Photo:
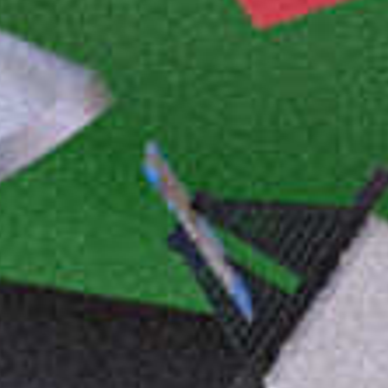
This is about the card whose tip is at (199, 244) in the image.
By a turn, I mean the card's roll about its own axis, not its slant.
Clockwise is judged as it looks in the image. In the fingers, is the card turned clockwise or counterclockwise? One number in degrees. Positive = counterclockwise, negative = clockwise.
-24
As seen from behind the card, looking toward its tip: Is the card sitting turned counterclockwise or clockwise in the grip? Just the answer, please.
counterclockwise
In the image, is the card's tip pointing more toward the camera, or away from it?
toward
